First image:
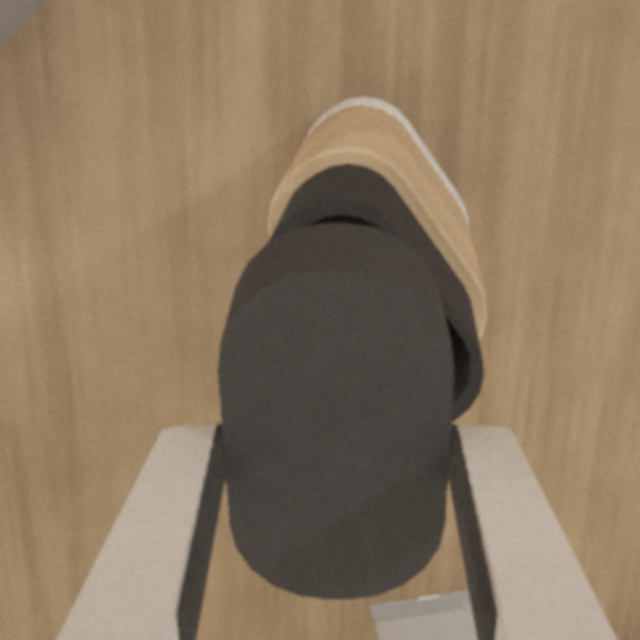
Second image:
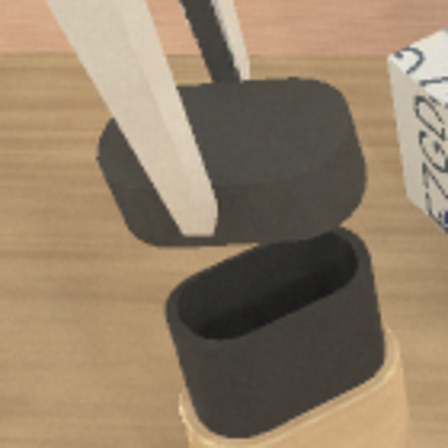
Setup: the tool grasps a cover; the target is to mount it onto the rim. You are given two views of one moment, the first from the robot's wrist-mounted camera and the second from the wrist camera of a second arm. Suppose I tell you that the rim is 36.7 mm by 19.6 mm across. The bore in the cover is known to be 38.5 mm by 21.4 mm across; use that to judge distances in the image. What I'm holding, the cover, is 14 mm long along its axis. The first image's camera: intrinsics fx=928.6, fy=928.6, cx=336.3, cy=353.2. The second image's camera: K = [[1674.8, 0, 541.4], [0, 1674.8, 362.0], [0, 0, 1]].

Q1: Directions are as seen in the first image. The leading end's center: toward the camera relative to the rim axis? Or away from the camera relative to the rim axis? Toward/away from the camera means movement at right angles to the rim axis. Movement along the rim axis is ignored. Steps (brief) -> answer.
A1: The first image: leading end at [337, 386], rim at [374, 323]
The second image: leading end at [245, 193], rim at [268, 283]
Let g be the gap along the axis, d the offset away from the first image's camera, and s the offset to the right in the first image
s ≈ -3.7 mm
In the first image it looks 7.8 mm out along the axis: 0.35 g + 0.93 d + 0.04 s = 7.8
In the second image it looks 15.4 mm out along the axis: 0.72 g + 0.29 d - 0.63 s = 15.4
Solving: g = 17.3 mm, d = 2.0 mm
Answer: away

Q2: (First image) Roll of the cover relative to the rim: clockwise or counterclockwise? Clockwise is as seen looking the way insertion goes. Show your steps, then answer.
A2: Across its leading end, its midline runs from [236, 387] to [437, 386]
Matched to the rim, that would run from [258, 437] to [420, 333]
So it's rolled about 36° clockwise
Answer: clockwise

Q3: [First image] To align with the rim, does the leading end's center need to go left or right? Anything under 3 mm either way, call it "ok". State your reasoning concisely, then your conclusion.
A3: Leading end at [337, 386], rim at [374, 323]
Gap along the axis ≈ 17.3 mm
Pushed straight on, it lands at [345, 334]
Its miss has a component of 27.0 px left
Scale that way ≈ 7.37 px/mm
Offset = 27.0 / 7.37 = 3.7 mm
Answer: right

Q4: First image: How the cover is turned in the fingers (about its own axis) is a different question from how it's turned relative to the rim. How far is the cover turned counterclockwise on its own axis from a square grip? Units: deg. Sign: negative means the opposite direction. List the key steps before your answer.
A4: Across its leading end, its midline runs from [236, 387] to [437, 386]
Square in the fingers, that would run from [236, 386] to [437, 387]
So it's rolled about 0°
Answer: 0

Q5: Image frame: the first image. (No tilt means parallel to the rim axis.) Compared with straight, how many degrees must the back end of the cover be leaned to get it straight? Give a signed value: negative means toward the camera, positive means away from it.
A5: -4°

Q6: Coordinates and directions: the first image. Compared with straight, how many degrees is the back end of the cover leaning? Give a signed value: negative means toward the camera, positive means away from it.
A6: +4°

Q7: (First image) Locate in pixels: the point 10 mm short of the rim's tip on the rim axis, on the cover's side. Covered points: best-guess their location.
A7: [371, 352]

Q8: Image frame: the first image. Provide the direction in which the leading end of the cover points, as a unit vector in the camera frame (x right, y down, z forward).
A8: [0.01, -0.46, 0.89]

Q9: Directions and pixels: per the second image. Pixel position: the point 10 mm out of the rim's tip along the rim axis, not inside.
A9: [258, 241]

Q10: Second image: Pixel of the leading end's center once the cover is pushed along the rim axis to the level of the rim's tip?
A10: [263, 267]

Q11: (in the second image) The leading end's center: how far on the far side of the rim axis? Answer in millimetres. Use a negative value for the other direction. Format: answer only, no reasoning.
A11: 4.2

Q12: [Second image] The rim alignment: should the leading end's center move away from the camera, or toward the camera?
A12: toward

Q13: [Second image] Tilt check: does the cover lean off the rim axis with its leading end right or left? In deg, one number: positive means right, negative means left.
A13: 5

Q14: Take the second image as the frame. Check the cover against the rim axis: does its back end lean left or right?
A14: left
